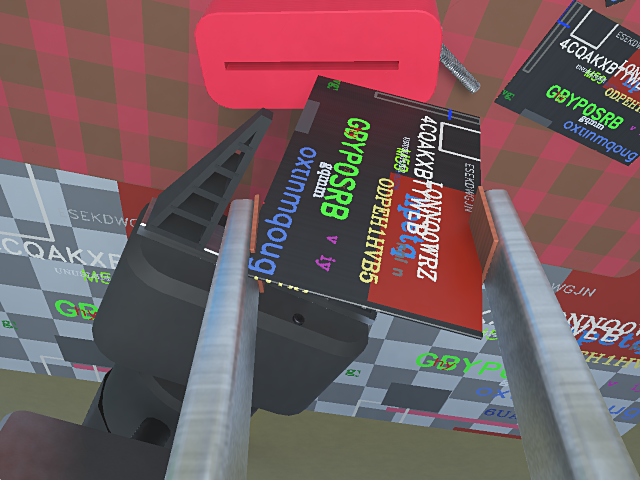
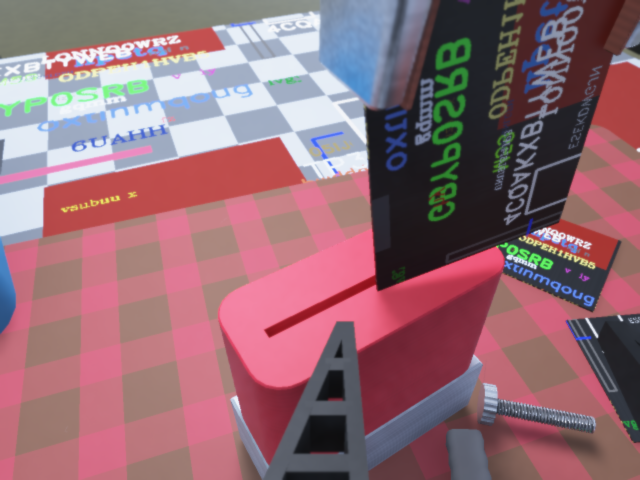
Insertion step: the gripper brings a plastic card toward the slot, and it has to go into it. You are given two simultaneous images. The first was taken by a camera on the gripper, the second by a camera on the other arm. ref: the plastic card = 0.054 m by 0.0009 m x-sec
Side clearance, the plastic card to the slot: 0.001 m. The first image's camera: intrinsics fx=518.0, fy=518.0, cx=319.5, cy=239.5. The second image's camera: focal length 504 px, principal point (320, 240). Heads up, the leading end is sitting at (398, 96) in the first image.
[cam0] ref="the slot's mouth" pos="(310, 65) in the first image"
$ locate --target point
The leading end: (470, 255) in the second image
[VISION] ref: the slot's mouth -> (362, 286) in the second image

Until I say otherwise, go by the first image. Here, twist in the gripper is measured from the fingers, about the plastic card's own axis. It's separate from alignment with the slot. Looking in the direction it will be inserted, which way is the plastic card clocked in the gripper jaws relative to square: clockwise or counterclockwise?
Clockwise
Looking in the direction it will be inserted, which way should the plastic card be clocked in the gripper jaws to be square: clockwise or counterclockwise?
Counterclockwise
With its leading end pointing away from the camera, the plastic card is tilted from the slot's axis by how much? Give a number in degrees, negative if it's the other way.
0
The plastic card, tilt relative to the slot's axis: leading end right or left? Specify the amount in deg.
right, 8 degrees
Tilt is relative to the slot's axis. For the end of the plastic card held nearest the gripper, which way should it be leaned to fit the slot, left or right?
right
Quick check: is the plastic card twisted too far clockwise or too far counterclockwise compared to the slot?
clockwise
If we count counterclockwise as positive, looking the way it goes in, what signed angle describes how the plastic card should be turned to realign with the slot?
12°
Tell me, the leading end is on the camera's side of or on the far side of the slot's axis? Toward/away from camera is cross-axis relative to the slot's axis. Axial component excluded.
far side
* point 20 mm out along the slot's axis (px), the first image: (304, 98)
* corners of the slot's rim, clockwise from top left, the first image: (224, 62), (398, 60), (398, 69), (225, 70)
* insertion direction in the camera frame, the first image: [0.07, -0.71, 0.70]
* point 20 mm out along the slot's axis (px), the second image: (366, 229)
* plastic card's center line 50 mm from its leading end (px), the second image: (494, 88)
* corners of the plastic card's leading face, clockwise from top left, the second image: (381, 287), (552, 222), (554, 224), (382, 290)
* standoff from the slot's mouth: 3.6 mm
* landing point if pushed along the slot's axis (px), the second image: (467, 264)
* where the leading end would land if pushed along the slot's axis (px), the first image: (398, 91)
